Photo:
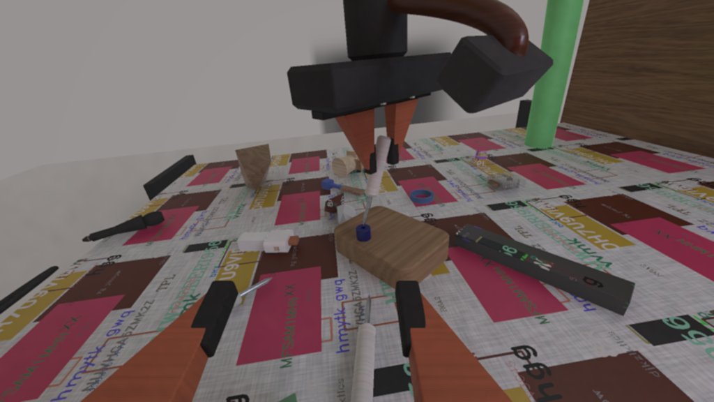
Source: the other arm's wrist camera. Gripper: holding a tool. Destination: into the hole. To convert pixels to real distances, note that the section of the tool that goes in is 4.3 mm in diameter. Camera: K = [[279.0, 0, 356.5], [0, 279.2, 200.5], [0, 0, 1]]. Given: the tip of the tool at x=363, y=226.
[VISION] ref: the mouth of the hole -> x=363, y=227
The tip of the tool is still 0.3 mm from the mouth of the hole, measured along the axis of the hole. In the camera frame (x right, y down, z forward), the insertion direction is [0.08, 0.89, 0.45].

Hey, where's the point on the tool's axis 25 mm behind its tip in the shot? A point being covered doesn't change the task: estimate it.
x=369, y=201

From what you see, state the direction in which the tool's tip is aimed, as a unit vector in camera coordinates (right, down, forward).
[-0.21, 0.95, 0.23]

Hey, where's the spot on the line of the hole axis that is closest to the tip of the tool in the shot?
x=363, y=227

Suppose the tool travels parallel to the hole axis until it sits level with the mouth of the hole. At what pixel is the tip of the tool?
x=363, y=226

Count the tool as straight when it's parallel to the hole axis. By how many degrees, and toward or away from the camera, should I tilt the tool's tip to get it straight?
13 degrees, away from the camera.

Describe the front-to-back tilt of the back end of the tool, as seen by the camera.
Leaning away from the camera

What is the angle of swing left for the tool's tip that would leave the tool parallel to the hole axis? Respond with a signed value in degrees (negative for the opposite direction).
-17

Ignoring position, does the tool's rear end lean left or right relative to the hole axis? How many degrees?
17° right
